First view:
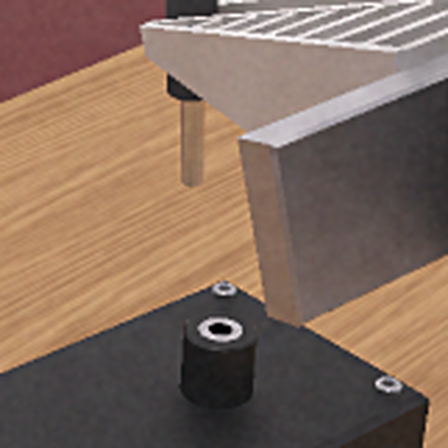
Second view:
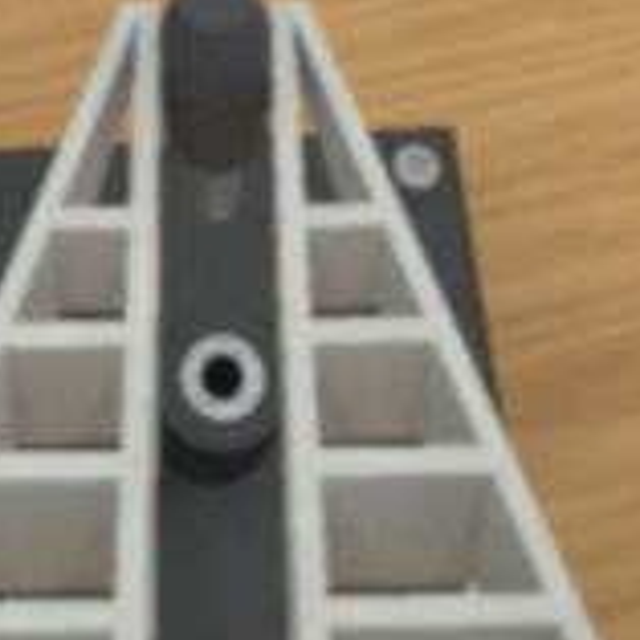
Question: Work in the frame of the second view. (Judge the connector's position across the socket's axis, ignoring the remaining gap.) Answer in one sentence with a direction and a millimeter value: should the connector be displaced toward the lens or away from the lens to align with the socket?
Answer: It should be displaced 6 mm toward the lens.

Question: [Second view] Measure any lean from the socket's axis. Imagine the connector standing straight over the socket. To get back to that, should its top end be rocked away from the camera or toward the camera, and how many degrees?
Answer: Away from the camera, 3.8 degrees.

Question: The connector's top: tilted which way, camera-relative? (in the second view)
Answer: Toward the camera.

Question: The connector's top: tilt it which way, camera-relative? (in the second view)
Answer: Away from the camera.

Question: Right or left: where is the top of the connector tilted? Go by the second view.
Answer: left

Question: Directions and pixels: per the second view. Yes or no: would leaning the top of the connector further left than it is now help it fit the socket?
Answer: no

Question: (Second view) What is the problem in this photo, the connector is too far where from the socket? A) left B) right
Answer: A
